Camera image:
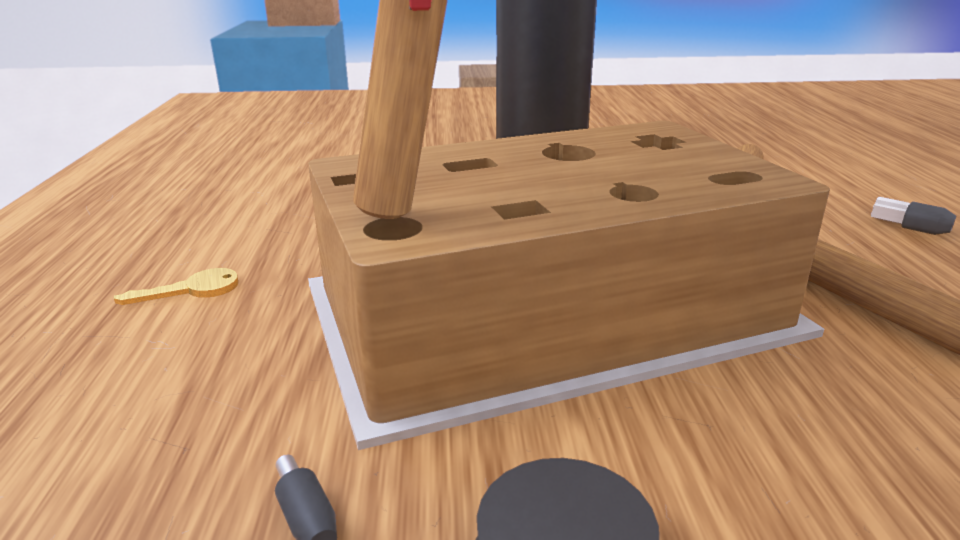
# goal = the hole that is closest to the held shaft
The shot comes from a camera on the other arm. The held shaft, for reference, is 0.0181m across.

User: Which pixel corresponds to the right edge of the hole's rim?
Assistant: (422, 226)

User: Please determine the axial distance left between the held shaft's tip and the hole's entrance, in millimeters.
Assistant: 4.5 mm

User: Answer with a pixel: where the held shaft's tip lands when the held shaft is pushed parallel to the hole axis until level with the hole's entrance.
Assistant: (382, 222)

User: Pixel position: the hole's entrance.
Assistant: (392, 228)

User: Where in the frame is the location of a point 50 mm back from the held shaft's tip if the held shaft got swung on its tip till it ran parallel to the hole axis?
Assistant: (368, 41)

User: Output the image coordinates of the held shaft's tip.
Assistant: (381, 209)

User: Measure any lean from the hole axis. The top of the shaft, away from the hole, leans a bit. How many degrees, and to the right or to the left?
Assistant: 12° to the right

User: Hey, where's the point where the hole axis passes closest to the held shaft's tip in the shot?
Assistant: (392, 214)

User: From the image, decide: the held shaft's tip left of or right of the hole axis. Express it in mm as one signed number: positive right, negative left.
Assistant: -3.1

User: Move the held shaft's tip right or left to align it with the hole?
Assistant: right

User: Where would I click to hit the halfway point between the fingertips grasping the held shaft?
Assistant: (415, 5)

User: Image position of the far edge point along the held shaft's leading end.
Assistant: (380, 201)

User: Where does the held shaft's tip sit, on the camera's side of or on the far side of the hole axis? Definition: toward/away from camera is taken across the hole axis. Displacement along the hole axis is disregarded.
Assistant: far side

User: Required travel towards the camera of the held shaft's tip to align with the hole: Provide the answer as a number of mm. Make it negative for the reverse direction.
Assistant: 4.8
